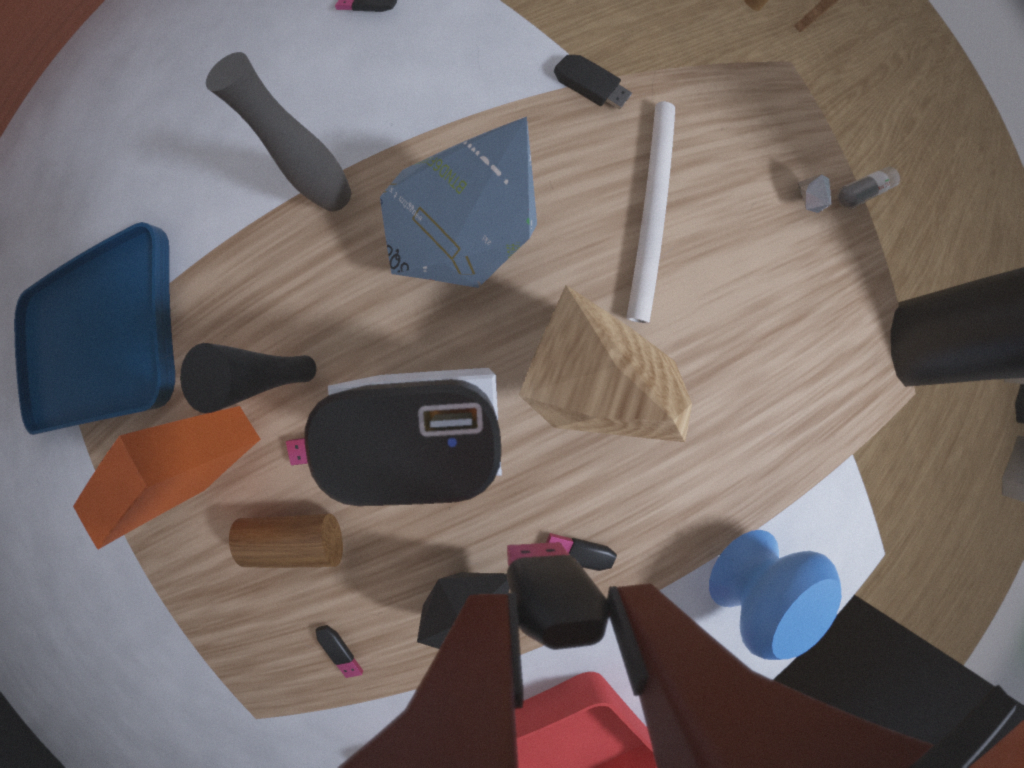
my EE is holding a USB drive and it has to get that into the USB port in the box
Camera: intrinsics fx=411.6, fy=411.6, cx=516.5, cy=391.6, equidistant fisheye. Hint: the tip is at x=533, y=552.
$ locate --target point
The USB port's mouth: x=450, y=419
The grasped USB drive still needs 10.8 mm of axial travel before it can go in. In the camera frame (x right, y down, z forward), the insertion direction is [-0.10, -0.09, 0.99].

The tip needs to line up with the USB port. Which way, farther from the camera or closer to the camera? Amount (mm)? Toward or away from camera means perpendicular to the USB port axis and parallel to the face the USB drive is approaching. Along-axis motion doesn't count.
closer, 30.3 mm
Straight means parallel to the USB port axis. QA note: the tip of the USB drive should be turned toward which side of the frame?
Right
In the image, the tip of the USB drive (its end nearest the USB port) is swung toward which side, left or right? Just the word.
left
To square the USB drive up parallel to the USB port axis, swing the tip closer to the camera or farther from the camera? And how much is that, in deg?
closer, 8°
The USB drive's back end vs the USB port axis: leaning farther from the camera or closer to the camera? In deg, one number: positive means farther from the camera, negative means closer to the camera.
-8
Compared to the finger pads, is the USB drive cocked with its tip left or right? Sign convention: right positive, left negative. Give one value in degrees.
-4
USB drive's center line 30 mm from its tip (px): x=563, y=611
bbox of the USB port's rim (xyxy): [422, 407, 478, 431]
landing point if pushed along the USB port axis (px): x=528, y=533
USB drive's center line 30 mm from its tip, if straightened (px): x=559, y=634
